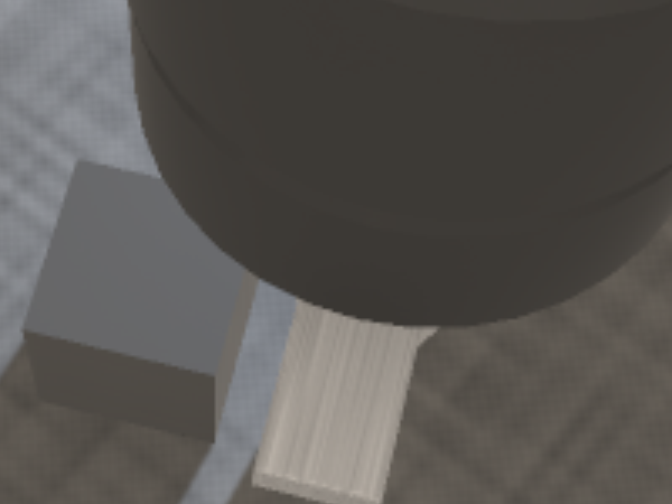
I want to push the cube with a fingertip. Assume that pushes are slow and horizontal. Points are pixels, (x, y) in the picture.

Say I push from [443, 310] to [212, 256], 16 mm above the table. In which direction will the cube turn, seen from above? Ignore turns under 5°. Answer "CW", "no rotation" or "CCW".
CCW
